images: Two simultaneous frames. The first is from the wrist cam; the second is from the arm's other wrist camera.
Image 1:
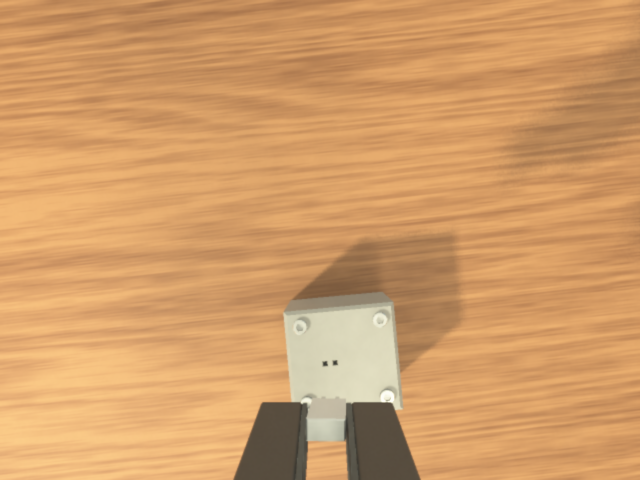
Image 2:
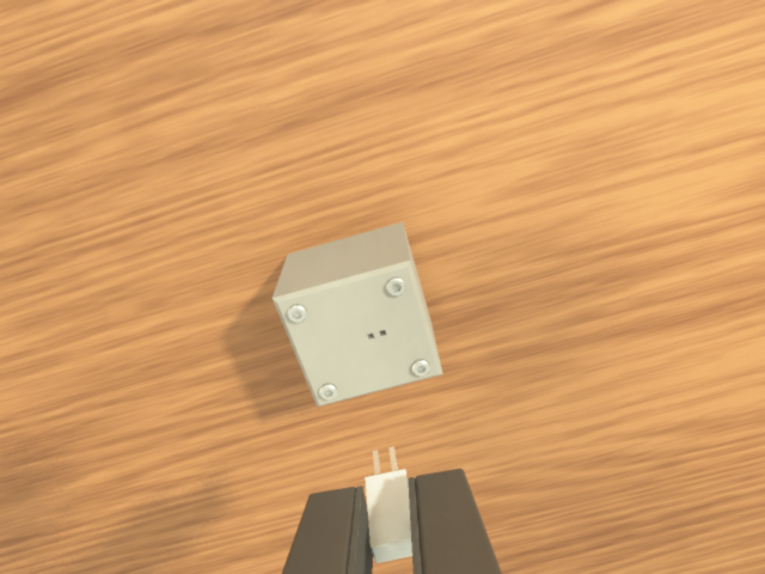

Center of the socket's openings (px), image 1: [330, 363]
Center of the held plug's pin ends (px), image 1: [330, 398]
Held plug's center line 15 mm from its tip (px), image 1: [327, 416]
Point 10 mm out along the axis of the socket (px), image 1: [330, 371]
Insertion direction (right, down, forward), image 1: [0.00, 0.01, 1.00]
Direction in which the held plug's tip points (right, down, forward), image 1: [0.05, 0.08, 1.00]
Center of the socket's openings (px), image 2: [376, 335]
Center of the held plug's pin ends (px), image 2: [383, 450]
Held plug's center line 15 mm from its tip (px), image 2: [390, 509]
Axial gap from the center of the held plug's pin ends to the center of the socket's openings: 44.4 mm
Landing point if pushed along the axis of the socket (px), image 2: [379, 342]
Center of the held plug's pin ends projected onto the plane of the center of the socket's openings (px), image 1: [329, 355]
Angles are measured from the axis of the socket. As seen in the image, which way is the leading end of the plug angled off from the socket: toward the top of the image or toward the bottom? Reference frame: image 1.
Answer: bottom
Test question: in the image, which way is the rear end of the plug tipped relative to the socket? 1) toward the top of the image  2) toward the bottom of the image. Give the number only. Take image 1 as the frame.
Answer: 1
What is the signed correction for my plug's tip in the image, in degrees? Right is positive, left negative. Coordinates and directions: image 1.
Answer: -3°
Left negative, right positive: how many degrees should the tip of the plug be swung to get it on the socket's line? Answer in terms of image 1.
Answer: -3°
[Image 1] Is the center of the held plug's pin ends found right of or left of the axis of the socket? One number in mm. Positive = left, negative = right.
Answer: 0.3
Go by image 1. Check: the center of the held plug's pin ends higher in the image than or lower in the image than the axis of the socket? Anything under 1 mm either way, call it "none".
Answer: Higher
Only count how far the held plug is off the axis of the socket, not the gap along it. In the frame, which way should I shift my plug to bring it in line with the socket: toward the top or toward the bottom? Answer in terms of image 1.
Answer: bottom
